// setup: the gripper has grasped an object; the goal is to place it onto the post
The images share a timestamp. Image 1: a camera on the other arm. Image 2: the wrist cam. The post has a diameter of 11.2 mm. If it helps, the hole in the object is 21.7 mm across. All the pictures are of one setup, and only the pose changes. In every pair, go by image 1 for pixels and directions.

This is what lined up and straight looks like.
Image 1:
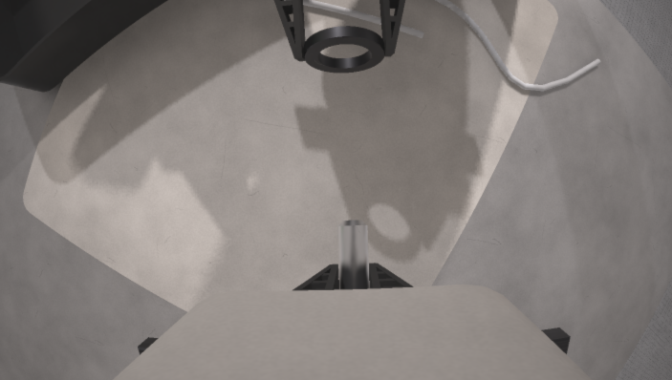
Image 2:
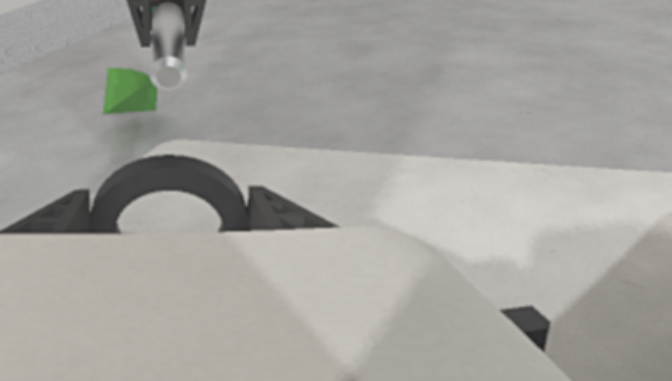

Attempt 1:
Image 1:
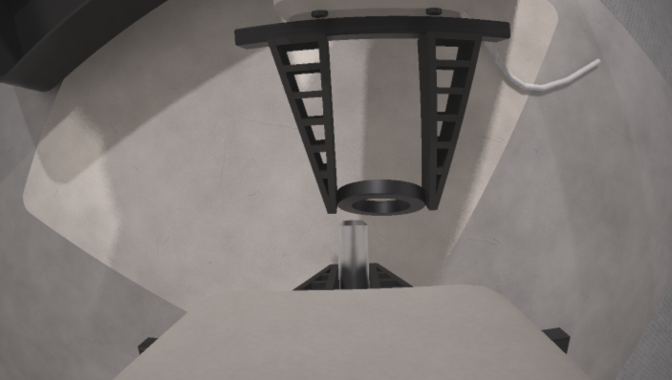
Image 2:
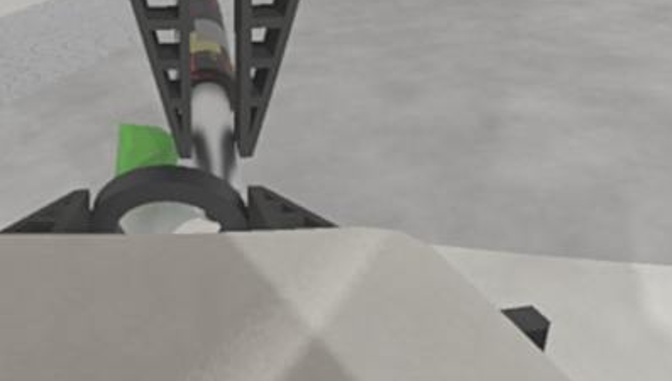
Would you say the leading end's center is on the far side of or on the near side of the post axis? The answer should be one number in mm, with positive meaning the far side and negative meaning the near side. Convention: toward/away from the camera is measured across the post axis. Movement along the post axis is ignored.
-1.4
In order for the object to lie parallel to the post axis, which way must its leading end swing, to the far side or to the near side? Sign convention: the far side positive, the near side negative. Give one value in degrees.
11
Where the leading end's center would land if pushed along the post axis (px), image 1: [381, 219]
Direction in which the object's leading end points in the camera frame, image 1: [-0.03, 0.98, -0.19]

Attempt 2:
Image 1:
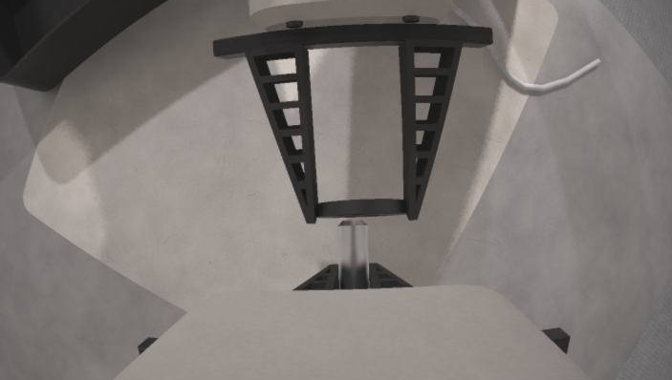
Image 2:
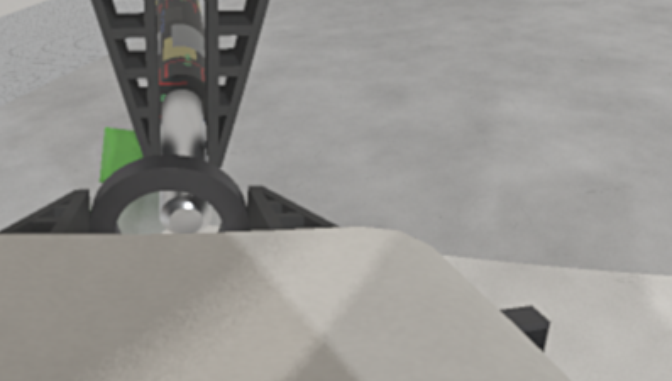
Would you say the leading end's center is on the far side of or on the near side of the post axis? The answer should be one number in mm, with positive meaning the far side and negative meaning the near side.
-2.0
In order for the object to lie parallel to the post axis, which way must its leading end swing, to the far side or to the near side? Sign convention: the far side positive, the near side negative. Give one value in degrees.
0
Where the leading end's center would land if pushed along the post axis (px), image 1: [361, 219]
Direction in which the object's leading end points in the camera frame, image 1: [0.04, 1.00, -0.01]

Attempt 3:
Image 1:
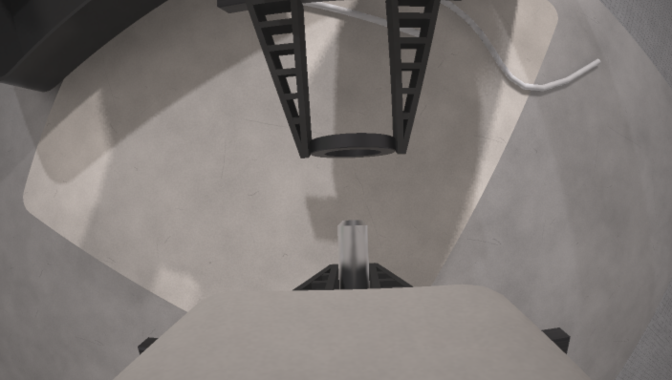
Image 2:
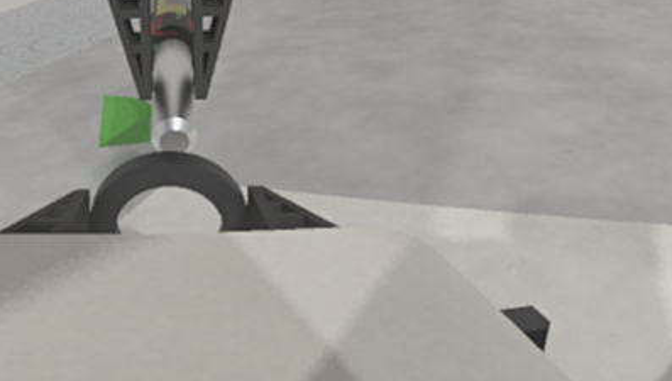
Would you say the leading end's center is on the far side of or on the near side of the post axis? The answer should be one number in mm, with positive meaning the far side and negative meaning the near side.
2.4
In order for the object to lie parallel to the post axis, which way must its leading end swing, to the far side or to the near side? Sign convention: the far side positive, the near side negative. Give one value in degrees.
-5
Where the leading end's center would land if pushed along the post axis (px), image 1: [355, 220]
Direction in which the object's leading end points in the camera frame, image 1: [0.04, 1.00, 0.07]

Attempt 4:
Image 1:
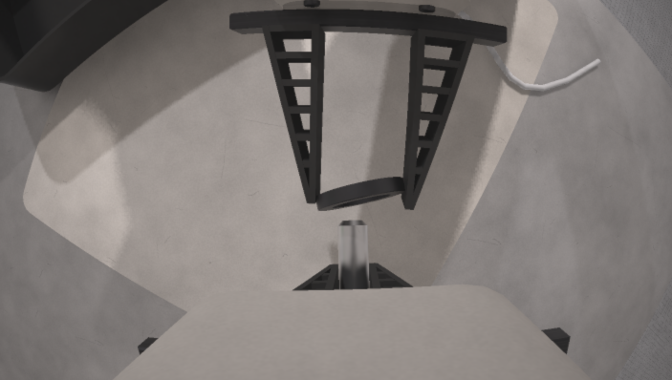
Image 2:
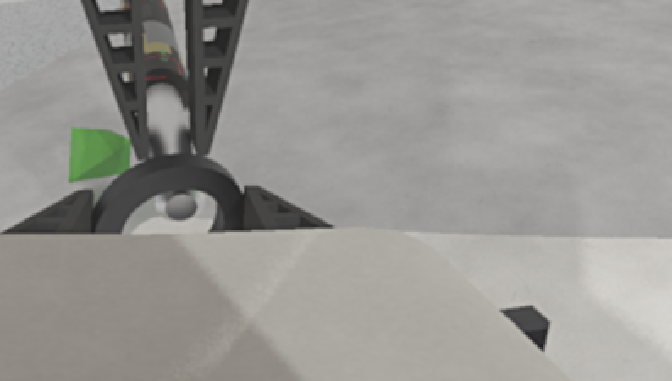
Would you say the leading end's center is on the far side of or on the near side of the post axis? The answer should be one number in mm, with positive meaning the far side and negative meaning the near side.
-2.8
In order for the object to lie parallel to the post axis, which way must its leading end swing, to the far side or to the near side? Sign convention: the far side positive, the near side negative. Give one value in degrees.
0
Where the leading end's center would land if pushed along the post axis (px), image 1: [362, 219]
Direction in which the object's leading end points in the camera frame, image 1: [0.21, 0.98, -0.03]
